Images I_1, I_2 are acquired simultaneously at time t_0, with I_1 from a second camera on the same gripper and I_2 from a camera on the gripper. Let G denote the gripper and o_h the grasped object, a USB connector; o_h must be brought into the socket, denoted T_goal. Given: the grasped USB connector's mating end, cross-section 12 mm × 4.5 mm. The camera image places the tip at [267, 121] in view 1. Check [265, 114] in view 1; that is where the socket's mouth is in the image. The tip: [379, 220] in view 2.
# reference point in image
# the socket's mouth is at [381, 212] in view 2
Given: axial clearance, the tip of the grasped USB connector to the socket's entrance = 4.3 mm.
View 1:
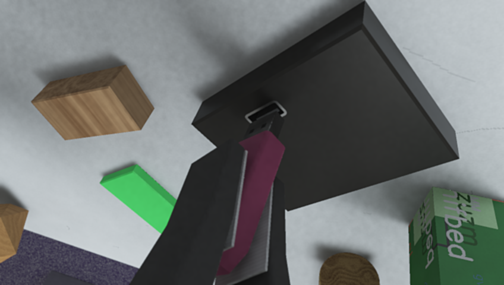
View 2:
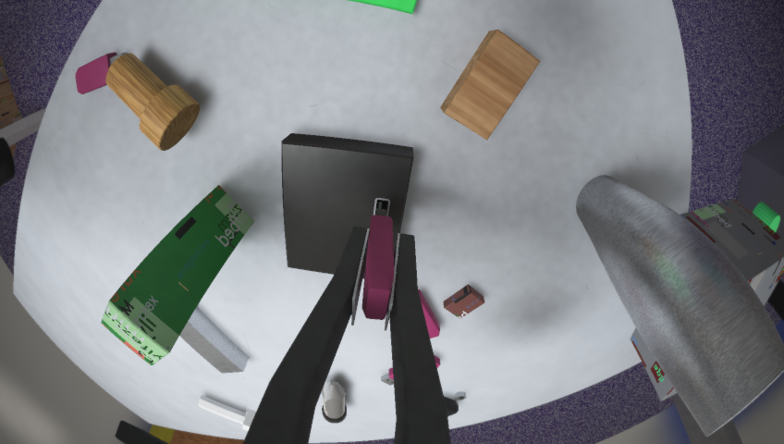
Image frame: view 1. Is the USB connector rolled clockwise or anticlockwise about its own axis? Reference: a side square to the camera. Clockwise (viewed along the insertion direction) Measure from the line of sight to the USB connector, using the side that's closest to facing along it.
clockwise
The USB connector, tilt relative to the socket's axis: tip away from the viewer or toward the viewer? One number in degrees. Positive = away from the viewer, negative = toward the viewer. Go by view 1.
-1
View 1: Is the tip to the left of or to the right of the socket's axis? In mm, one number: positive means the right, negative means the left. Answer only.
1.2
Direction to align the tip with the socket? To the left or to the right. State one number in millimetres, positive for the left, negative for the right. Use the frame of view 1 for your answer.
1.2
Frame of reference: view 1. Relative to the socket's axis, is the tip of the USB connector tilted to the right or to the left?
right
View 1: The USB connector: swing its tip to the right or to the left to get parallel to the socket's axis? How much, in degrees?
left, 4 deg
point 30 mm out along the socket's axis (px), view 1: [242, 183]
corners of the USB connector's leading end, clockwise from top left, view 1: [249, 123], [276, 110], [285, 120], [258, 132]
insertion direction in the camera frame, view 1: [0.24, -0.70, 0.68]
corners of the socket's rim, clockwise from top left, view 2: [377, 199], [388, 200], [385, 224], [374, 223]
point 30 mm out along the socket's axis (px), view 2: [376, 251]
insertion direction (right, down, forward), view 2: [0.03, -0.52, 0.85]
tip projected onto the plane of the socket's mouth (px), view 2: [380, 215]
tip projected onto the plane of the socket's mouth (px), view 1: [269, 113]
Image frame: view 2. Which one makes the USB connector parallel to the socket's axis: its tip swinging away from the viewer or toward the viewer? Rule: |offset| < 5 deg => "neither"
neither
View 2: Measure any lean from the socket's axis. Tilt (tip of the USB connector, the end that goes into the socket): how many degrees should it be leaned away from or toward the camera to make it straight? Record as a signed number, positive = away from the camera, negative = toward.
-3°
